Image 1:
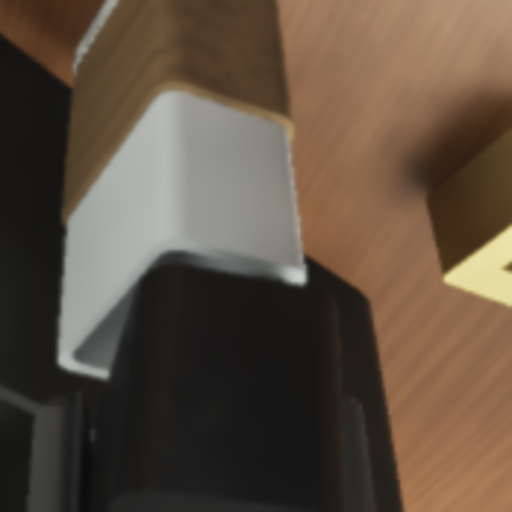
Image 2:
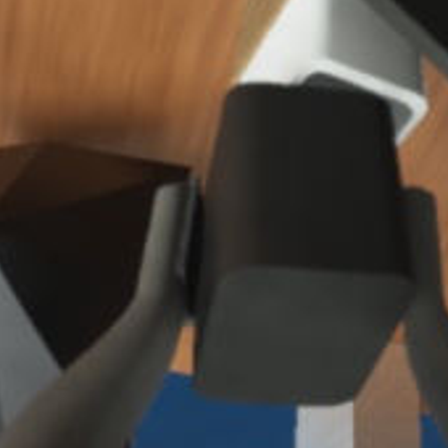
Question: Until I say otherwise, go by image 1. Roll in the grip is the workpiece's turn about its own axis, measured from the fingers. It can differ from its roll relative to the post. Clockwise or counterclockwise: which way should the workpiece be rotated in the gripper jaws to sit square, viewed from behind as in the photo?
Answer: Counterclockwise
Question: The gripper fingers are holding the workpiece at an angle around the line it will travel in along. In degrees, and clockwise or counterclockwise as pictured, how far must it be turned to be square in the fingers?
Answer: 13 degrees, counterclockwise
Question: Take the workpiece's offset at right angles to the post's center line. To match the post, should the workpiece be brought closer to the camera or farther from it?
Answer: Closer
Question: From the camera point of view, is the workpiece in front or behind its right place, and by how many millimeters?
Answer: Behind, 1 mm
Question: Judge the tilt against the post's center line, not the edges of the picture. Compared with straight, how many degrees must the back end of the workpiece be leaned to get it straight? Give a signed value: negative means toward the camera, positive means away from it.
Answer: +4°
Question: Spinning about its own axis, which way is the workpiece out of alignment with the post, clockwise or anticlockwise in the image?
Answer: It's out anticlockwise.
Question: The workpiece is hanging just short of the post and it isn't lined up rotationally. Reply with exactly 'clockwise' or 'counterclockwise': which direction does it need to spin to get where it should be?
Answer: clockwise
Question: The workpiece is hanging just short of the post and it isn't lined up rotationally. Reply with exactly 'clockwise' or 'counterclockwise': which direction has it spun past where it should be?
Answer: counterclockwise
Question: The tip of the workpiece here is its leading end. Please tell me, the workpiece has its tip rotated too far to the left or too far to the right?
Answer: Too far to the right.
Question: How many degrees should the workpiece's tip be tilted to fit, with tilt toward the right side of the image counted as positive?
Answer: -5°
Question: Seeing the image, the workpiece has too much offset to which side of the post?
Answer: The right
